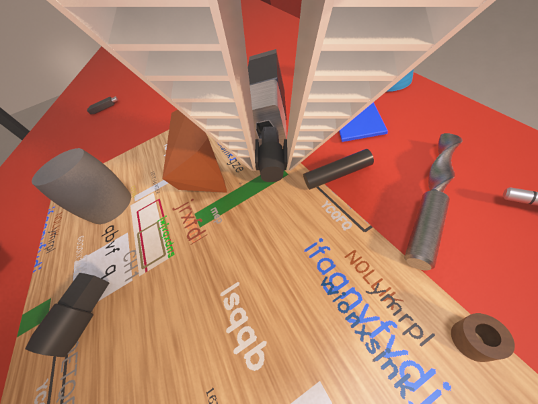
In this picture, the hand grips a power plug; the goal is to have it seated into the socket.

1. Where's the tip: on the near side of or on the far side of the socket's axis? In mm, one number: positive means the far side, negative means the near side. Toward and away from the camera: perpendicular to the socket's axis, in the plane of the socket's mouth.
0.8
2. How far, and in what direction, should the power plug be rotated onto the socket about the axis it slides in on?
14 degrees counterclockwise
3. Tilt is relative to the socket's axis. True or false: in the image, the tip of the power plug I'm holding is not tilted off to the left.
False
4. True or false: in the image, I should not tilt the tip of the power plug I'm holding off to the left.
True
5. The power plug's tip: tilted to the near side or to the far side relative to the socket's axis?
Near side
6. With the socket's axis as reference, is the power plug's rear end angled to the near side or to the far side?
Far side
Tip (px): (269, 133)
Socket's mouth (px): (265, 129)
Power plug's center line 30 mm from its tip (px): (271, 164)
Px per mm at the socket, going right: 1.3
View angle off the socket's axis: 34 degrees
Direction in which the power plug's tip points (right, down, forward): [-0.04, -0.86, 0.52]
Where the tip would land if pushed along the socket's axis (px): (269, 130)
